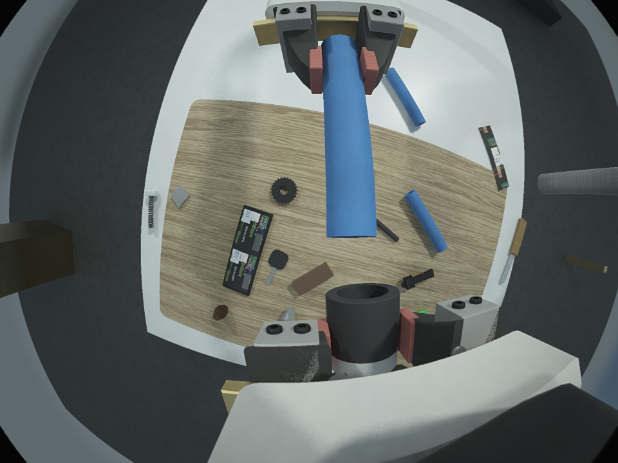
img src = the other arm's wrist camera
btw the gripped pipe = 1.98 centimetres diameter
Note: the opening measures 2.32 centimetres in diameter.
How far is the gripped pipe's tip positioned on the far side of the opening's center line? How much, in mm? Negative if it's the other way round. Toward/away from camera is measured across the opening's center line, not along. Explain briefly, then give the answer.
Tip at (351, 236), opening at (362, 291)
Gap along the axis ≈ 24.5 mm
Pushed straight in, it lands at (354, 297)
Its miss has a component of 5.7 px closer to the camera
Scale that way ≈ 0.64 px/mm
Offset = 5.7 / 0.64 = 8.9 mm
So: -8.9
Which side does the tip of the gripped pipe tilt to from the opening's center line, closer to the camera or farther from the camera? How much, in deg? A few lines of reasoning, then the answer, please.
If it were straight, the gripped pipe would be seen about 88° from end-on
It's seen about 92° from end-on
Its tail end leans 92 - 88 = 4° farther from the camera, so its tip points closer to the camera
So: 4° closer
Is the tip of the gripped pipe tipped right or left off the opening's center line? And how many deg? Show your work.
Tip at (351, 236)
50 mm back along its center line: (346, 123)
If it were straight, that would be at (340, 119)
The difference has a component of 5.9 px right
At about 2.29 px/mm, that's 5.9 / 2.29 = 2.6 mm
Its tail end leans asin(2.6 / 50) = 3° that way, so its tip points left
So: 3° left
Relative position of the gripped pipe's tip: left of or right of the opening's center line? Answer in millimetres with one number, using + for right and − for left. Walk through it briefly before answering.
Tip at (351, 236), opening at (362, 291)
Gap along the axis ≈ 24.5 mm
Pushed straight in, it lands at (354, 297)
Its miss has a component of 8.2 px left
Scale that way ≈ 2.36 px/mm
Offset = 8.2 / 2.36 = 3.5 mm
So: -3.5
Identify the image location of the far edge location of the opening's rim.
(362, 285)
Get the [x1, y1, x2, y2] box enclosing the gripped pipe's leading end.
[326, 235, 376, 237]
